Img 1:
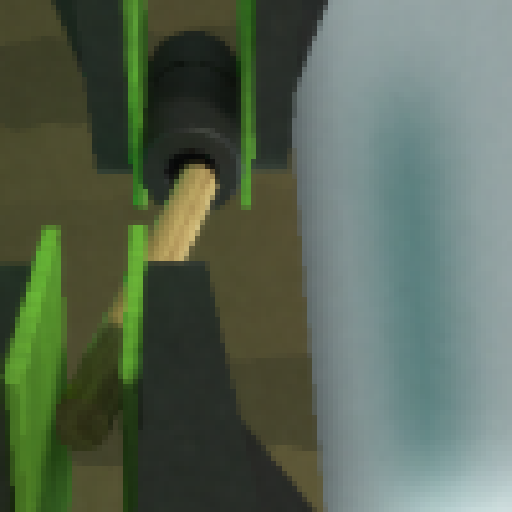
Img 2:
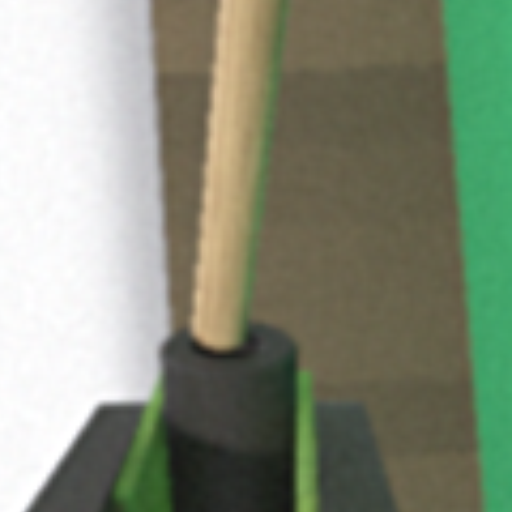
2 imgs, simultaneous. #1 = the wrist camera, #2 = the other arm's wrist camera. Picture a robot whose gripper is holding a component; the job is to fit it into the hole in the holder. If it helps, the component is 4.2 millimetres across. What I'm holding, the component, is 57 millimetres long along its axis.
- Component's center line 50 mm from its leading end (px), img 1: (100, 382)
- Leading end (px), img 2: (220, 331)
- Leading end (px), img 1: (197, 184)
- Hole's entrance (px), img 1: (191, 173)
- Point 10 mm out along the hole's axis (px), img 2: (223, 220)

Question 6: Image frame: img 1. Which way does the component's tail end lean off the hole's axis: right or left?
Left

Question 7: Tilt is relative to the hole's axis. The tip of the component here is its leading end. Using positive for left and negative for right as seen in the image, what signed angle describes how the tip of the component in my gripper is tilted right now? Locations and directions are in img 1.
-8°
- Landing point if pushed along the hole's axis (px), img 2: (220, 339)

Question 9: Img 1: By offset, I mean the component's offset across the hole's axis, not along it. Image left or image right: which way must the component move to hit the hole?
Image left
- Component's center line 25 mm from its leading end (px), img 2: (253, 21)
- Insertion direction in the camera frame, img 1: [0.01, -0.65, 0.76]
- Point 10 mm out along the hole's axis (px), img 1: (189, 225)
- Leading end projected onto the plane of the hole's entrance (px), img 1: (197, 180)
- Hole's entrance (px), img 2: (228, 344)

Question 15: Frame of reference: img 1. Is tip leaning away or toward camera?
away

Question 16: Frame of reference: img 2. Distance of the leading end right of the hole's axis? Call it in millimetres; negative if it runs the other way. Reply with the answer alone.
-1
